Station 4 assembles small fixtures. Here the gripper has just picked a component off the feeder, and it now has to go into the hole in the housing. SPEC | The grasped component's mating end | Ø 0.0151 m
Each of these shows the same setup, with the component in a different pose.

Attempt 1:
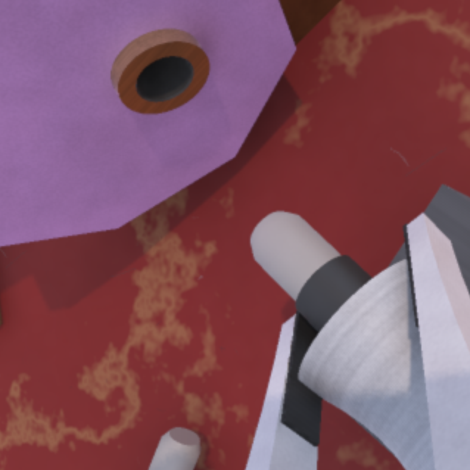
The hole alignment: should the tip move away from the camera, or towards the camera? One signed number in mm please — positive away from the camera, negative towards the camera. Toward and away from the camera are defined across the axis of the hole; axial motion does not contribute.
4.3
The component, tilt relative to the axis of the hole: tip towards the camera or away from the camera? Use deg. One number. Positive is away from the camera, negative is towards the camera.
8
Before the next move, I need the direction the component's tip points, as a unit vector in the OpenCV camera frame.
[-0.68, -0.65, 0.34]

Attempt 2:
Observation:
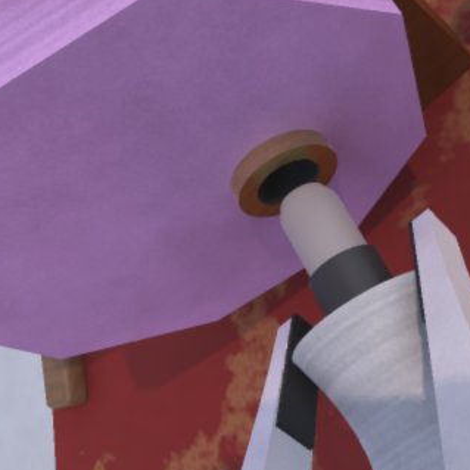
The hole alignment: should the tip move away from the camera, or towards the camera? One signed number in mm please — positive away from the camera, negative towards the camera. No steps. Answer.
-1.7
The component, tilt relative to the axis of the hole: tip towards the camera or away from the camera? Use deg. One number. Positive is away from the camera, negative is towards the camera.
0
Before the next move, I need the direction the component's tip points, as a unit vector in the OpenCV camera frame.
[-0.48, -0.82, 0.31]

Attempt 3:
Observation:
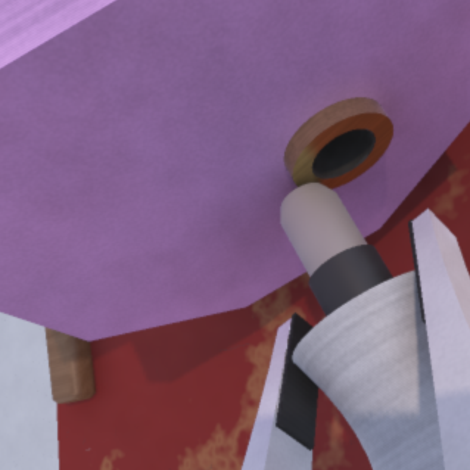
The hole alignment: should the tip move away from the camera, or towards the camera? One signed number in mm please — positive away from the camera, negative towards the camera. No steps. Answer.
-6.1
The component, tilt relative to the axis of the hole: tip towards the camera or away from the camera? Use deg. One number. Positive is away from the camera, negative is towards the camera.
0
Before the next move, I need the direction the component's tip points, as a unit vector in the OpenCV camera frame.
[-0.48, -0.82, 0.31]

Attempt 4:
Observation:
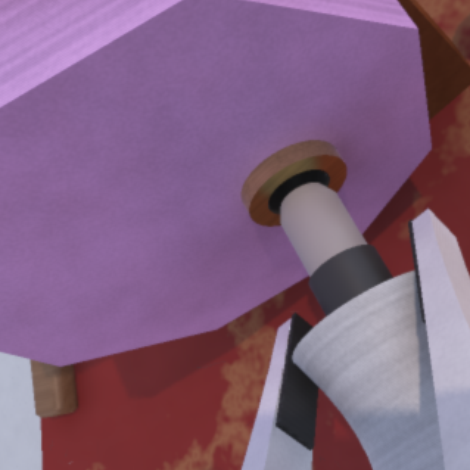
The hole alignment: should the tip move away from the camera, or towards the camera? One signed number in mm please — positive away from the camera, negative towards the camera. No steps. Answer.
0.0
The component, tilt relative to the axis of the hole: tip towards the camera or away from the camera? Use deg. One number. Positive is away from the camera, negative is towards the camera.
0
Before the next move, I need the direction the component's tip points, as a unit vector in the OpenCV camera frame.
[-0.48, -0.82, 0.31]

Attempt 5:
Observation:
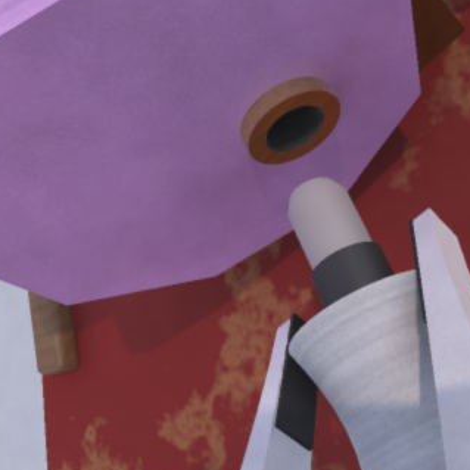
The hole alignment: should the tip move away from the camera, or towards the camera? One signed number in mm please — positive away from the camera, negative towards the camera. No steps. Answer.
3.0
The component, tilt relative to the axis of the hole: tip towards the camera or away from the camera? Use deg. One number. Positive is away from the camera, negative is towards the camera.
3
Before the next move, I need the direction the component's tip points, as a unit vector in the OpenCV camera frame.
[-0.41, -0.85, 0.34]

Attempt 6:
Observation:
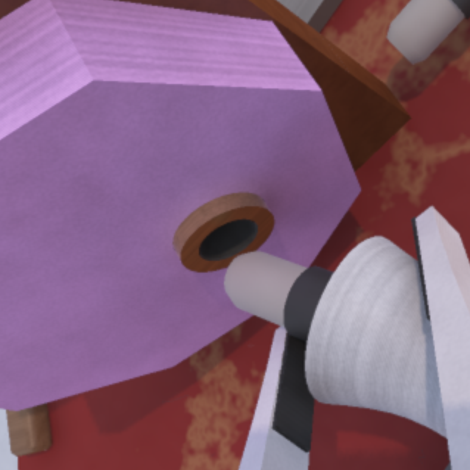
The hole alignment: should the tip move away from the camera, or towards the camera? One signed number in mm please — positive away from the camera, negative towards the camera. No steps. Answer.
0.3
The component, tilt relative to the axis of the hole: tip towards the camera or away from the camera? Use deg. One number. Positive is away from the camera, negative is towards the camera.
17
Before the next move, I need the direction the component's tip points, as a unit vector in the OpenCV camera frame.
[-0.85, -0.31, 0.43]

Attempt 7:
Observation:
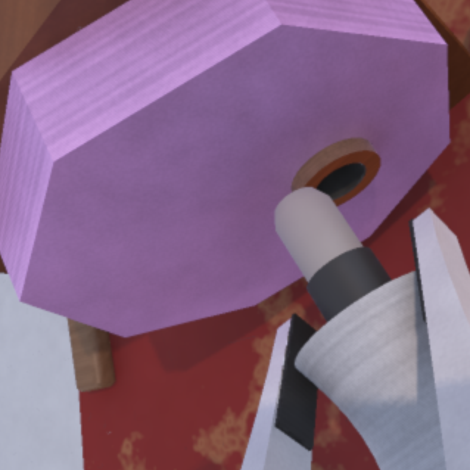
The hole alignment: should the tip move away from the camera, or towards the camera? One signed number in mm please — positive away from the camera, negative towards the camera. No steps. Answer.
23.5
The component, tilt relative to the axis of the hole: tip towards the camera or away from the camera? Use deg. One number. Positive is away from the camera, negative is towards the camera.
0
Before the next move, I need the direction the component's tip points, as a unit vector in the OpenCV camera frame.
[-0.52, -0.80, 0.29]
